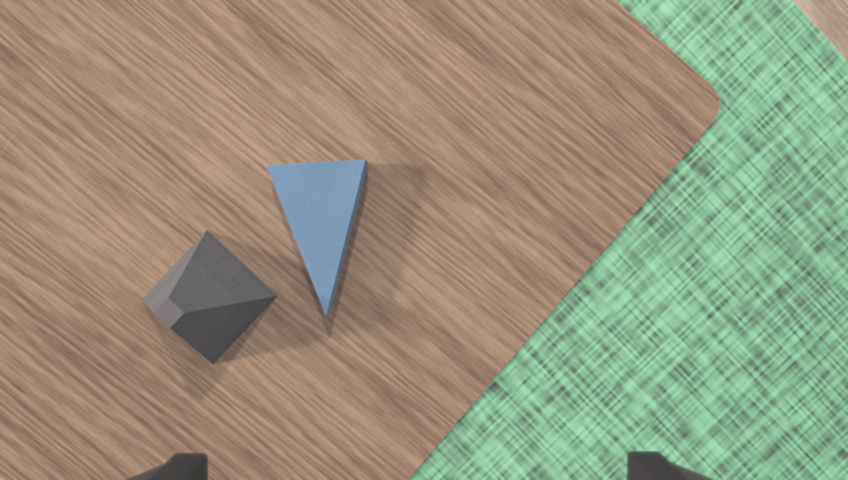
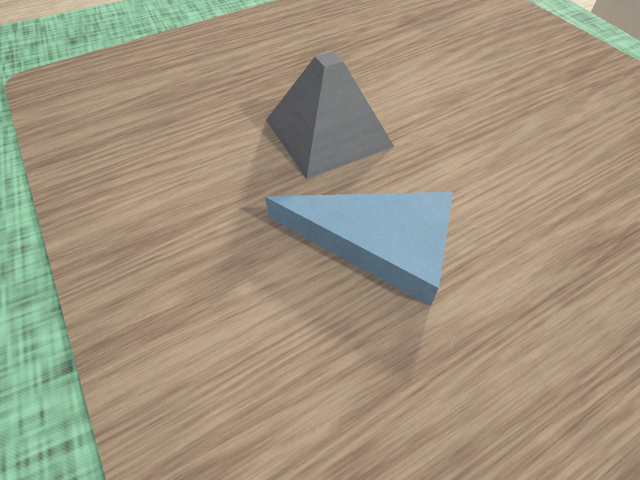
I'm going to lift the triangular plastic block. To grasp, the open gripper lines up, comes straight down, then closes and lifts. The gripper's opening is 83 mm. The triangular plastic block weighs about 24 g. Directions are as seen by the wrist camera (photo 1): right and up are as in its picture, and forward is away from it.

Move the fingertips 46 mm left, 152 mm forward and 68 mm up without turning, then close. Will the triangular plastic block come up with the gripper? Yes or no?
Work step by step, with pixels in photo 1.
Open fingertips: (250, 197) and (413, 198)
Their height above the table: 7 mm
Way in: clear.
The fingers overlap it by 8 mm from their tips.
Width at the pads: 39 mm
Once gripped, the pads press on it about 20° from head-on.
Weight: about 24 g
Center of mass: (321, 214), 8 mm horizontally from the middle of where it's gripped
The pads can hold that.
Answer: Yes
